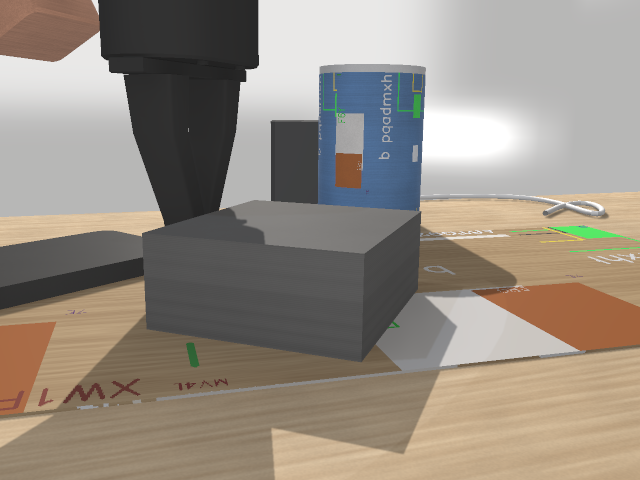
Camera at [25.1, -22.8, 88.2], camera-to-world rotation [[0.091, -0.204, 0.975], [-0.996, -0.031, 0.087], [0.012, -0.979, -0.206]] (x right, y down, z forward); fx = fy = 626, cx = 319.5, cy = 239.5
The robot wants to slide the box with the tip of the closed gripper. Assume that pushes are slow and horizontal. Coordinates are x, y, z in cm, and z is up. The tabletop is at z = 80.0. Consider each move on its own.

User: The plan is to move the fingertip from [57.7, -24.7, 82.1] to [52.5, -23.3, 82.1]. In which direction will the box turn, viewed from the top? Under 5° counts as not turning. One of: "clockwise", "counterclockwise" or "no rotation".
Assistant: clockwise

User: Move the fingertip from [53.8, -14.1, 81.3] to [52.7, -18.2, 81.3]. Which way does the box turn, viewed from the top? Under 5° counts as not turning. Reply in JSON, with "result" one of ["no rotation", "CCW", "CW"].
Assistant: {"result": "CW"}

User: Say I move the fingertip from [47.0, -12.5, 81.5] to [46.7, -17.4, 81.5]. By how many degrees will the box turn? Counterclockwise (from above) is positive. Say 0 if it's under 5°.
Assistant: 19

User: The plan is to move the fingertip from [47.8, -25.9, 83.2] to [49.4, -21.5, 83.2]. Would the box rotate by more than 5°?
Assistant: No.

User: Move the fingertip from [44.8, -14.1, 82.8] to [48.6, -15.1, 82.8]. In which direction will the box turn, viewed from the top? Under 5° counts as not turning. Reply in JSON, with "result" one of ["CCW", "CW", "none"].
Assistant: {"result": "CW"}
